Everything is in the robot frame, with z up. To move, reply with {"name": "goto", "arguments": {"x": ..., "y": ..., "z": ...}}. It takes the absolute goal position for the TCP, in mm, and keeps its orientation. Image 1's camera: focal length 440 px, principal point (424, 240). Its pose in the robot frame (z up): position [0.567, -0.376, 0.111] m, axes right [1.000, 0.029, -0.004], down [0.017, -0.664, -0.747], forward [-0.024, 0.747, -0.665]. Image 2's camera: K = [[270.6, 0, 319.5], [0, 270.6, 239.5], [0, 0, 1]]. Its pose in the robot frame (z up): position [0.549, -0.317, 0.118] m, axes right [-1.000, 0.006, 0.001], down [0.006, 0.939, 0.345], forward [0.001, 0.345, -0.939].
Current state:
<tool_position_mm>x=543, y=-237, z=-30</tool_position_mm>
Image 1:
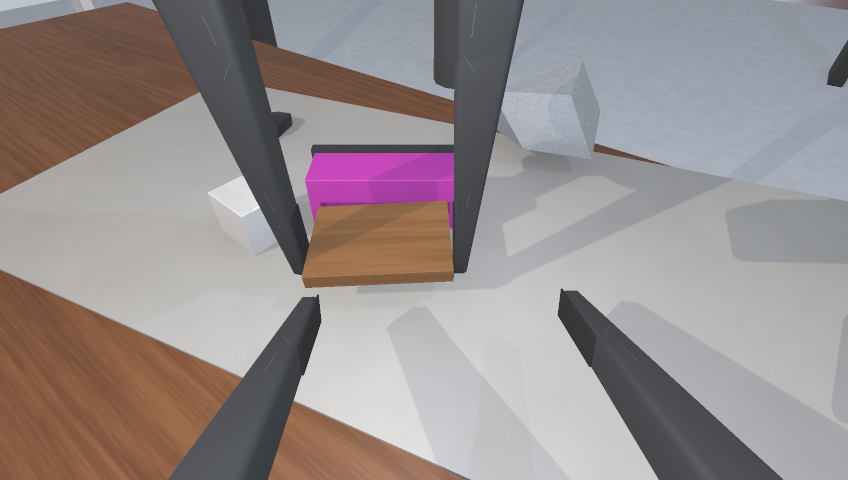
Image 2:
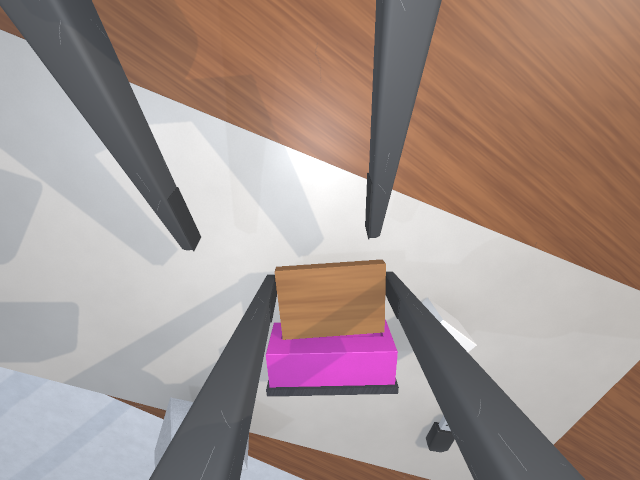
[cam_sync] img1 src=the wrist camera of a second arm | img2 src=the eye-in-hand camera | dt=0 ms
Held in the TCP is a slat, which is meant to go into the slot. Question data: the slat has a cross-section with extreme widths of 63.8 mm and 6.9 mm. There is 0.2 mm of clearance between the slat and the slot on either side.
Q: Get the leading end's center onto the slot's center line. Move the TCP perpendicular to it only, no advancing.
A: {"name": "goto", "arguments": {"x": 544, "y": -237, "z": -31}}
